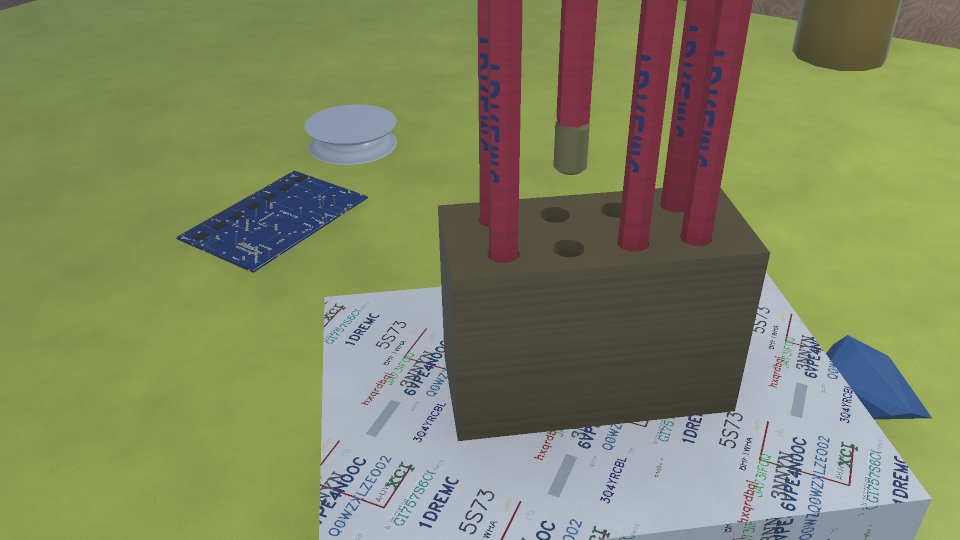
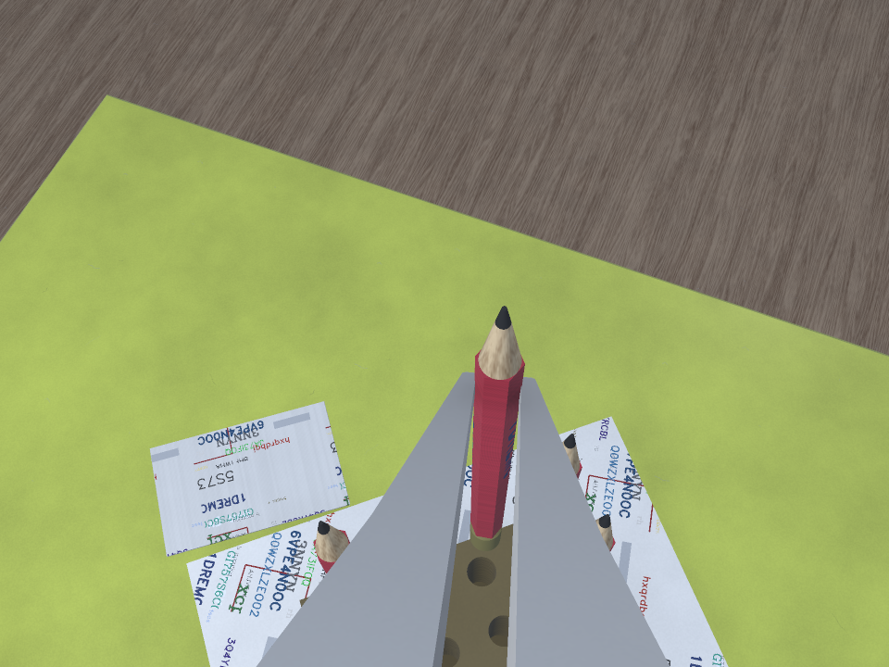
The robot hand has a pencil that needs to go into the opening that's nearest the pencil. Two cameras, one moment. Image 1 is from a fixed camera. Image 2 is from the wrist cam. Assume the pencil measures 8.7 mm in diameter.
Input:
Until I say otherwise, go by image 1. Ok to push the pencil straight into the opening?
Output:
No. Shift the pencil 0.9 mm right and 3.7 mm away from the camera. Then push it straight in.
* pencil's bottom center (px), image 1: [569, 168]
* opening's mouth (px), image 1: [568, 248]
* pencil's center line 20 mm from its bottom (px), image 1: [574, 97]
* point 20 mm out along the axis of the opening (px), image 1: [572, 186]
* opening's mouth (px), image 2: [481, 571]
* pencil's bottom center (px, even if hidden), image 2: [485, 536]
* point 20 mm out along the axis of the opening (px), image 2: [482, 556]
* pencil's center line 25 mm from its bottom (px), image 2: [487, 512]
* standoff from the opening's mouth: 27.2 mm
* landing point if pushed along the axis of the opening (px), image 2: [483, 559]
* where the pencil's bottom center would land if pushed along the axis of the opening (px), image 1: [565, 255]
